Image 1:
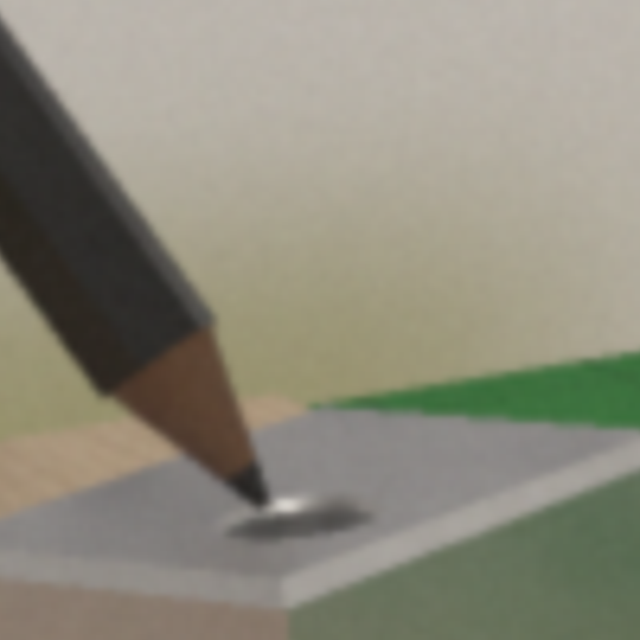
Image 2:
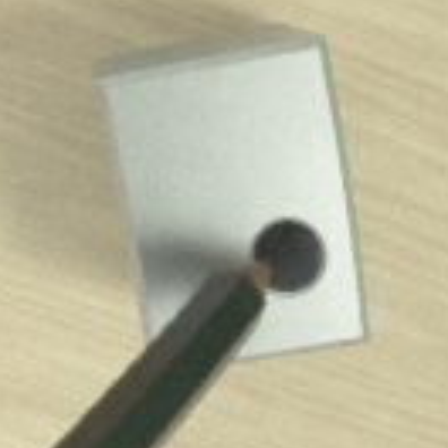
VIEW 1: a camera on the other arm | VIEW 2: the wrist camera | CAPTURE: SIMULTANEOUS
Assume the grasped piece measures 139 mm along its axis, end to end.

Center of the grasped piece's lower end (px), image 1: (265, 507)
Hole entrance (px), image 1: (298, 517)
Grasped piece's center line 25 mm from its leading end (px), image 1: (66, 229)
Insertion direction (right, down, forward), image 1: [0.08, 0.96, 0.28]
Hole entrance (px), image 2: (287, 258)
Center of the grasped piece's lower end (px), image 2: (267, 260)
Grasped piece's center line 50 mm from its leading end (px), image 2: (119, 437)
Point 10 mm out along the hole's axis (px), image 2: (297, 274)
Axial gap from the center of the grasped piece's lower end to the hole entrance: 0.4 mm
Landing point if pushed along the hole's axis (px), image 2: (267, 260)
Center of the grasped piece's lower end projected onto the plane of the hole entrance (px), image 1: (266, 513)
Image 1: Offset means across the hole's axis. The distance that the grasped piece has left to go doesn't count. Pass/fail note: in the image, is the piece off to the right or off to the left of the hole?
Off to the left
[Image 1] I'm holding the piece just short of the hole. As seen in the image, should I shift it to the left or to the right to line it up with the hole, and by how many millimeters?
To the right, 2.3 mm
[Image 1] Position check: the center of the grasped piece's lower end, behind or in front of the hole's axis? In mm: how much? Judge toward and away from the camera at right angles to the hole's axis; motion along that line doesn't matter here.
Behind, 2.4 mm
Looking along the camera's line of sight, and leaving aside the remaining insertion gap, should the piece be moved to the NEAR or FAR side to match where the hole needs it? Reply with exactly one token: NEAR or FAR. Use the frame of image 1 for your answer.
NEAR
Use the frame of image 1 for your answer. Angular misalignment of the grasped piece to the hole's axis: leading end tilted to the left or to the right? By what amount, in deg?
Right, 29°
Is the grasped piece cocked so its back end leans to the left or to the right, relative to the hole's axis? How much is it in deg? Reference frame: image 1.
Left, 29°
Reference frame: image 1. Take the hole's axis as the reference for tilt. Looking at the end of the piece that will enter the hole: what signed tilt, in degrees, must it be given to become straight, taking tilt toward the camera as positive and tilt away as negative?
-14°
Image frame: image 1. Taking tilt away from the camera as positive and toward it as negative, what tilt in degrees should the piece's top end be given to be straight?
-14°
